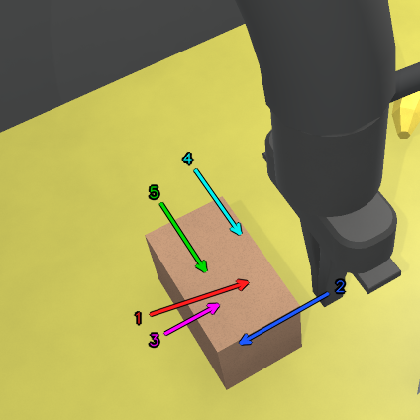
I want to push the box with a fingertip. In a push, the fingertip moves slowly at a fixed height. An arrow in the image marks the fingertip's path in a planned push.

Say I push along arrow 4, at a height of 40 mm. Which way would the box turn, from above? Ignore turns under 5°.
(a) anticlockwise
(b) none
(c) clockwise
c
